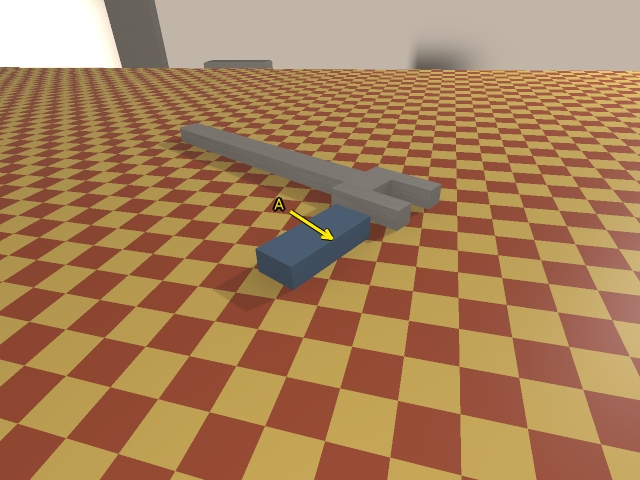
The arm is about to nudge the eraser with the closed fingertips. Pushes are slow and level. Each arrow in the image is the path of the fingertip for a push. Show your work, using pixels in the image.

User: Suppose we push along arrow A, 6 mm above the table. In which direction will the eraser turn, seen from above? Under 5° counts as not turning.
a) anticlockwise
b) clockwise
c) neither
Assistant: Center of mass: (316, 242)
Path: (291, 211) to (331, 238)
Looking along the push, its line passes 8 mm left of the center of mass.
Pushing on the left turns it clockwise.
Answer: b
